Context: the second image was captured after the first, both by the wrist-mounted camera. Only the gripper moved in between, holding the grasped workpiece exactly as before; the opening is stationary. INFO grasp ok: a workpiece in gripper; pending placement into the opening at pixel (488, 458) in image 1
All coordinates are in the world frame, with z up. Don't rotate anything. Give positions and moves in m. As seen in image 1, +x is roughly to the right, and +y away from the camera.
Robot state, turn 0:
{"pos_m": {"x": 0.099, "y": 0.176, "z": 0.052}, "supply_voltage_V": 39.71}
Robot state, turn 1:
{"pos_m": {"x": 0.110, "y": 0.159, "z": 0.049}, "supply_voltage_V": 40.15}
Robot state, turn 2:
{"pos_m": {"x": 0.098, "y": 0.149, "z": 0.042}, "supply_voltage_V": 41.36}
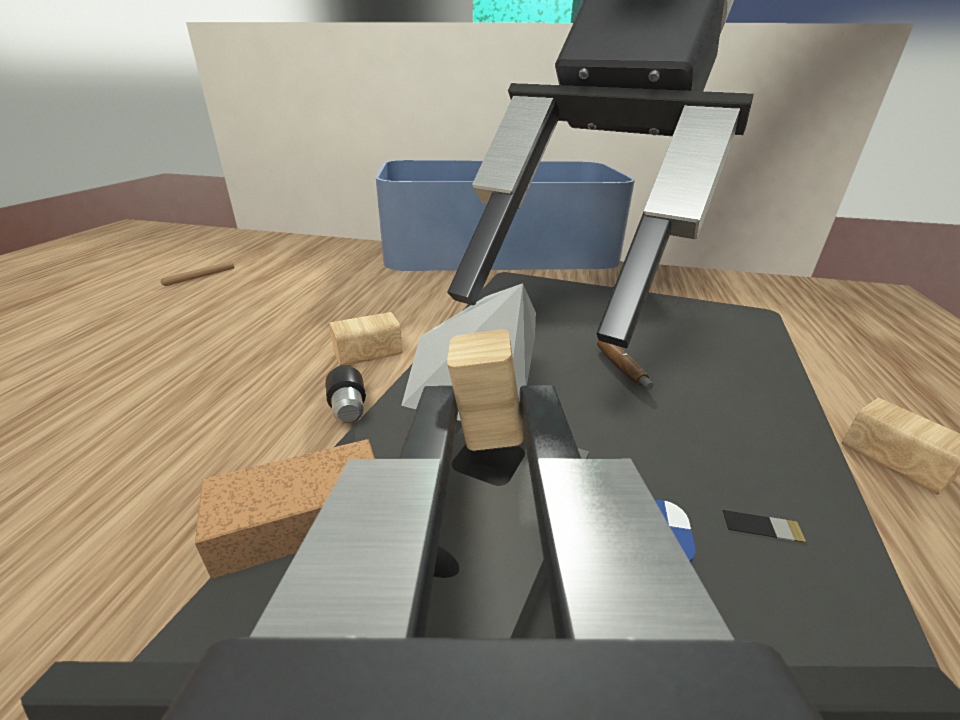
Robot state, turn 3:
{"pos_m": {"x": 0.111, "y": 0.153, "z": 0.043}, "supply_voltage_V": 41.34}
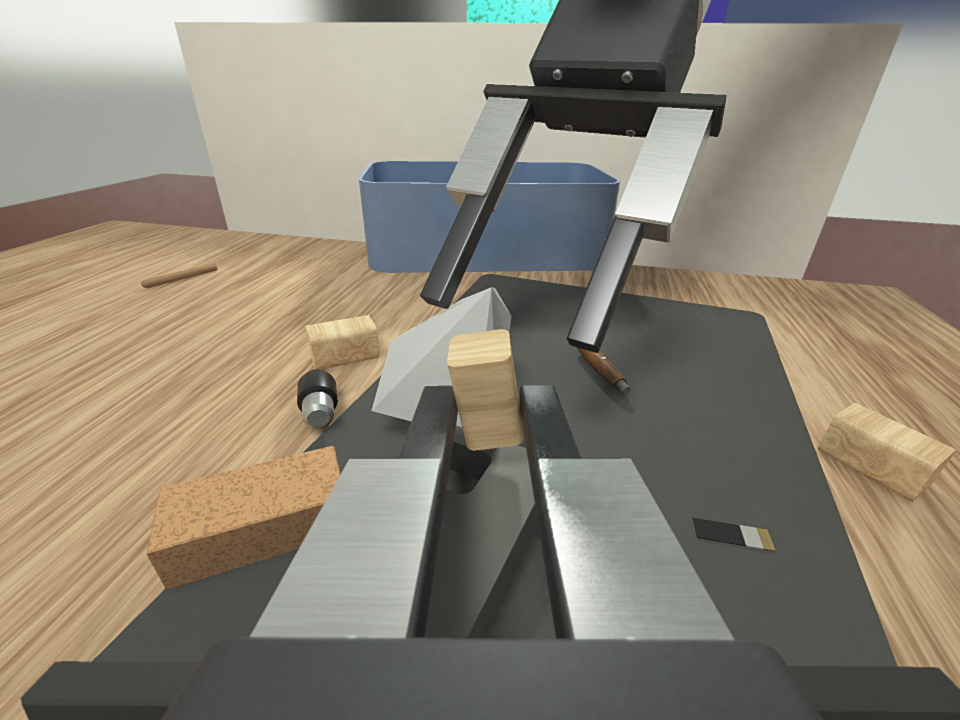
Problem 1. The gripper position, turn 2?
{"x": 0.098, "y": 0.149, "z": 0.042}
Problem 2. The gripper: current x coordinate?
0.111 m
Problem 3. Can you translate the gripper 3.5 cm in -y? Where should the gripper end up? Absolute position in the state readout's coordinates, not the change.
{"x": 0.111, "y": 0.118, "z": 0.043}
